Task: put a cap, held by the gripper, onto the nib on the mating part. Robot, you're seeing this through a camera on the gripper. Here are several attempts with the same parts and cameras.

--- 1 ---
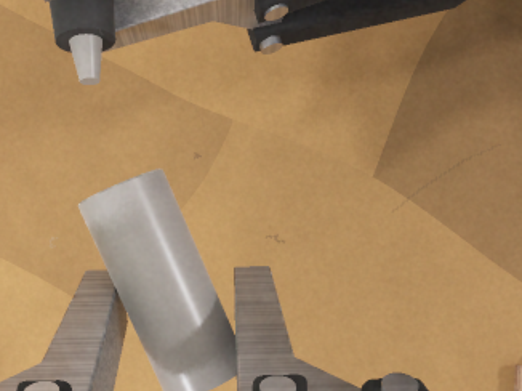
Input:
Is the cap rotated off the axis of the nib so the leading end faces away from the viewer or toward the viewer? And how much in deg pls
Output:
Toward, 9°
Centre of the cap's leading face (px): (120, 186)
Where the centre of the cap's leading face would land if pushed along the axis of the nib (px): (109, 81)
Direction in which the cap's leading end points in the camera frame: [-0.39, -0.90, -0.17]

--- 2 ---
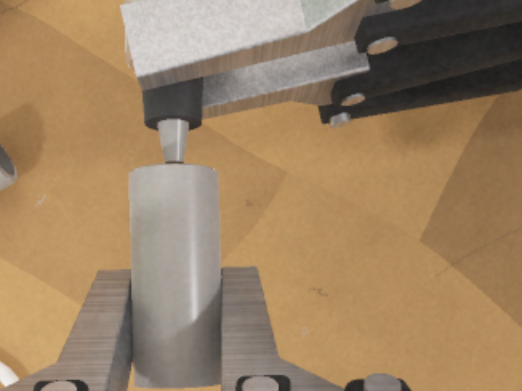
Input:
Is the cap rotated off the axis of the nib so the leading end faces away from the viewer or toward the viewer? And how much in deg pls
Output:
0°
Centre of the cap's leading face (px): (173, 173)
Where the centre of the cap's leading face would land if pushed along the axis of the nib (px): (173, 162)
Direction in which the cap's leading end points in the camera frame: [-0.02, -1.00, 0.00]

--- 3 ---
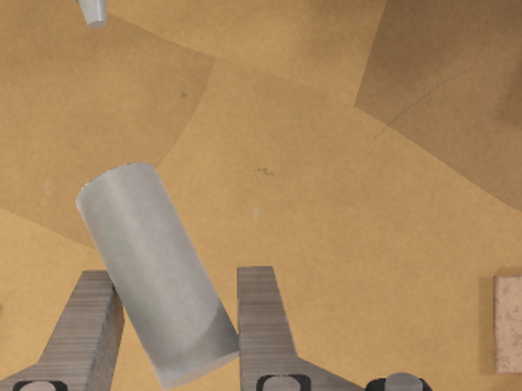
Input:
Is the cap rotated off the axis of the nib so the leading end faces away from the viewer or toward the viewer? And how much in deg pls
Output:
Away, 14°
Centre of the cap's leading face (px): (116, 186)
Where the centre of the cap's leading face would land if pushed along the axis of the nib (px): (86, 26)
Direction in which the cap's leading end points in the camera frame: [-0.44, -0.89, 0.15]

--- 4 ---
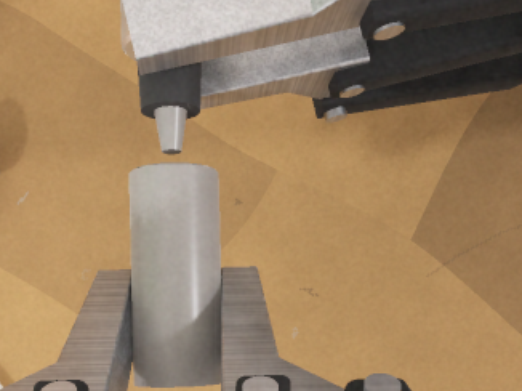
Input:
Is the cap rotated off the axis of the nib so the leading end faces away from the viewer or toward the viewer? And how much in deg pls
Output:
0°
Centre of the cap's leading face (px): (174, 172)
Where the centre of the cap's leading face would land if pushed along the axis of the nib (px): (173, 158)
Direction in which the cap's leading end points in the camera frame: [-0.02, -1.00, 0.02]

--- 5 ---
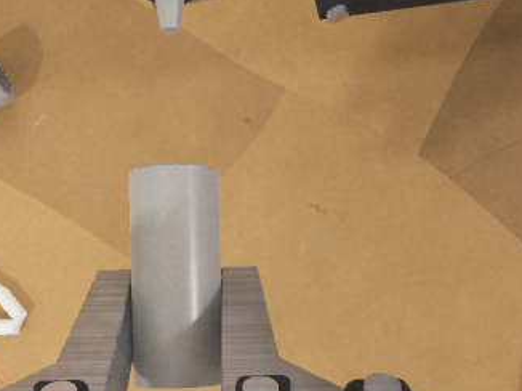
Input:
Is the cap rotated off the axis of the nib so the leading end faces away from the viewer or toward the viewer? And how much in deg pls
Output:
0°
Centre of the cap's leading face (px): (173, 173)
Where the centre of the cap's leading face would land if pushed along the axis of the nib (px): (170, 31)
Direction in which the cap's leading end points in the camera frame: [-0.02, -1.00, 0.00]

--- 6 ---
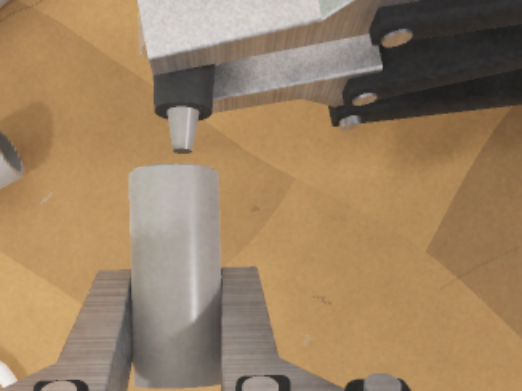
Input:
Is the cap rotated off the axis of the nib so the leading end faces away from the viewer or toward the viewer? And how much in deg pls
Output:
Toward, 2°
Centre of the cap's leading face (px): (173, 173)
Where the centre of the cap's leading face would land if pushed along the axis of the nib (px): (174, 152)
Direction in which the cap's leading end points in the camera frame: [-0.02, -1.00, 0.00]

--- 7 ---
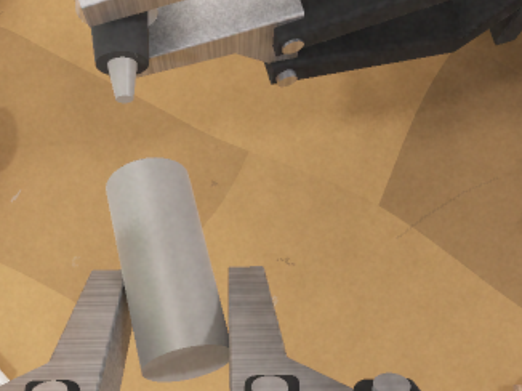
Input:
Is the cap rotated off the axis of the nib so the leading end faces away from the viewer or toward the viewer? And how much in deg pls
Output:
Away, 18°
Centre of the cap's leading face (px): (147, 183)
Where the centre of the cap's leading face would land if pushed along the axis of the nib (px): (141, 101)
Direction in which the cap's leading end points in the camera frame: [-0.23, -0.90, 0.38]

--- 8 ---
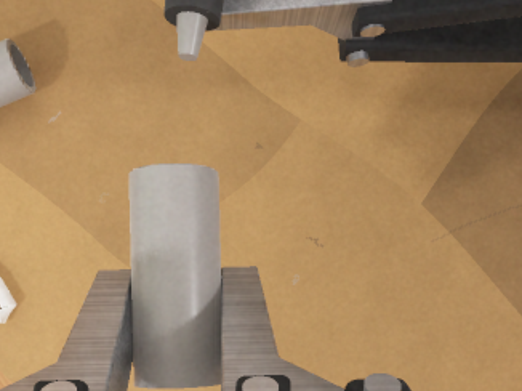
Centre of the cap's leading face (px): (173, 173)
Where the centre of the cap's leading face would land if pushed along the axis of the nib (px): (188, 54)
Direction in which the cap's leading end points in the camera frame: [-0.02, -1.00, 0.00]
